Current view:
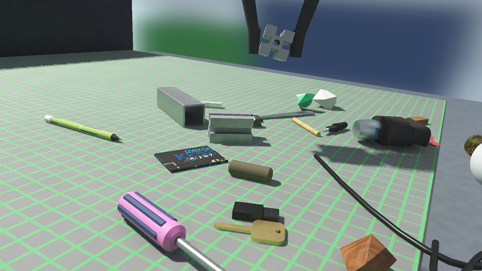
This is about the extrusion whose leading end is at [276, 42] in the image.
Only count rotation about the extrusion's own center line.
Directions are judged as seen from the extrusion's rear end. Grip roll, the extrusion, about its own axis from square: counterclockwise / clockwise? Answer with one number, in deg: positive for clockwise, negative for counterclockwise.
-12
